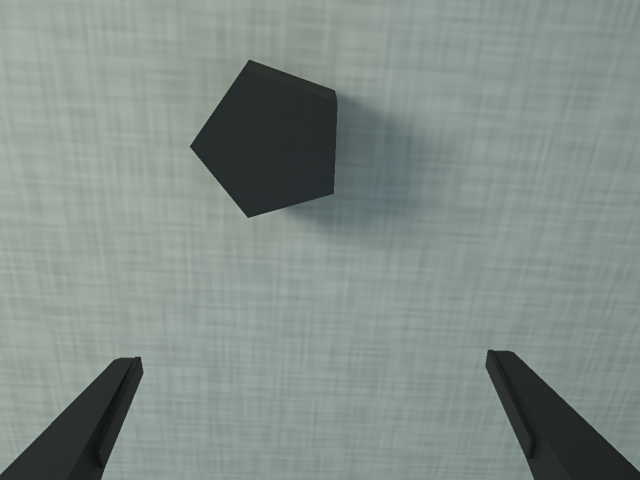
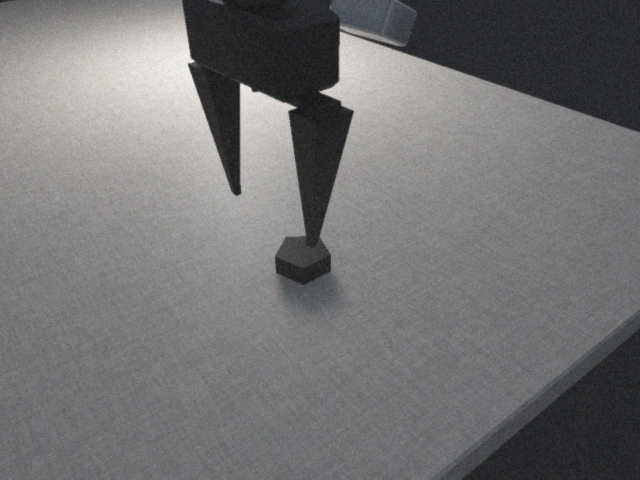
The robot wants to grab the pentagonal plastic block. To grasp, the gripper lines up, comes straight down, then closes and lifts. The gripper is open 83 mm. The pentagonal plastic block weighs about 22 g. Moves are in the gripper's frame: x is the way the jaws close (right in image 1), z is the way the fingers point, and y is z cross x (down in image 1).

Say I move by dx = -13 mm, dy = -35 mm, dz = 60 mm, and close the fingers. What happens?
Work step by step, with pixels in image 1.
Open fingertips: [135, 151] and [402, 148]
Their height above the table: 11 mm
Way in: clear.
The fingers overlap it by 6 mm from their tips.
Width at the pads: 42 mm
Once gripped, the pads press on it about 20° from head-on.
Weight: about 22 g
Center of mass: [272, 140], 3 mm horizontally from the middle of where it's gripped
The pads can hold that.
Answer: It's held firmly, and lifts cleanly.
